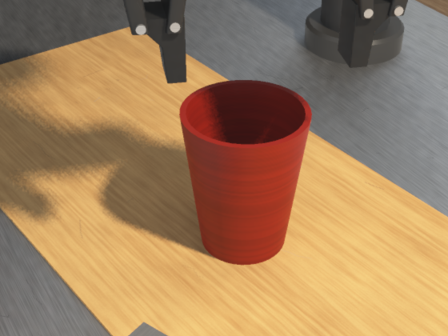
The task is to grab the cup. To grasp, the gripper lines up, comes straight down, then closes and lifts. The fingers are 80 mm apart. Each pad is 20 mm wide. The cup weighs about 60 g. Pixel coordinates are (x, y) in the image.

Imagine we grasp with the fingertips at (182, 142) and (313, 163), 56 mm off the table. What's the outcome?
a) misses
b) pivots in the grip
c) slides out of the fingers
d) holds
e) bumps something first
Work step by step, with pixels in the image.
Way in: clear.
The fingers overlap it by 35 mm from their tips.
Width at the pads: 73 mm
Once gripped, the pads press on it about 5° from head-on.
Weight: about 60 g
Center of mass: (244, 180), 11 mm horizontally from the middle of where it's gripped
The pads can hold that.
Answer: d
